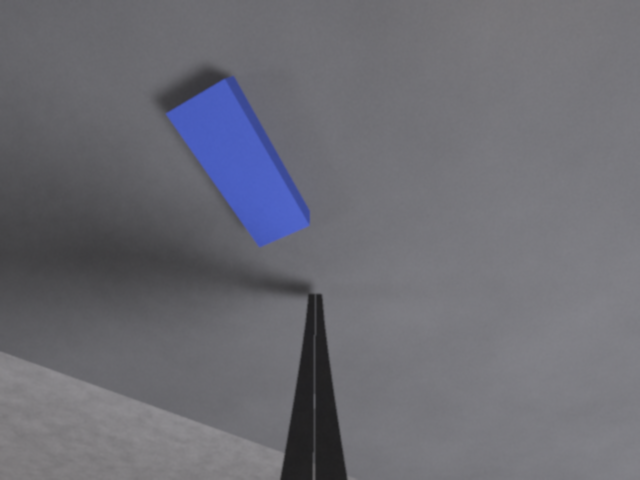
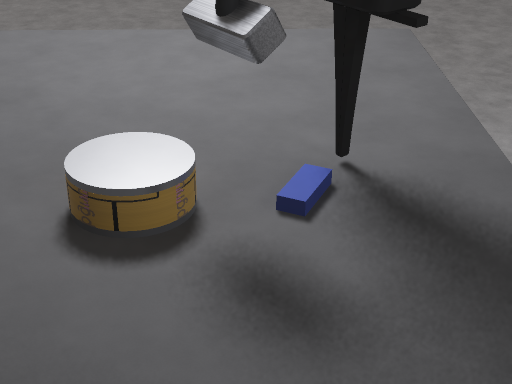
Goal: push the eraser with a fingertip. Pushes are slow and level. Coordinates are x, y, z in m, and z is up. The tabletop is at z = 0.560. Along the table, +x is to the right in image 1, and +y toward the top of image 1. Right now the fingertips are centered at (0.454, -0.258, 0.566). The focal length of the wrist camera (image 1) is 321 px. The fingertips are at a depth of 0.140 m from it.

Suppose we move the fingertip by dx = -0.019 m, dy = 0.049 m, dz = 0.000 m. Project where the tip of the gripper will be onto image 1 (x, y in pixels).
(262, 196)

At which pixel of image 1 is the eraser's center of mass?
(247, 169)

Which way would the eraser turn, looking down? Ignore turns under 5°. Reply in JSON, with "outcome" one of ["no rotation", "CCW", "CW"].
{"outcome": "no rotation"}

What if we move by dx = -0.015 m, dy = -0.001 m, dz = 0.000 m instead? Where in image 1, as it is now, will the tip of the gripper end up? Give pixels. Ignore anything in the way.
(280, 302)

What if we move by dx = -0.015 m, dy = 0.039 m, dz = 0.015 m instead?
(268, 239)
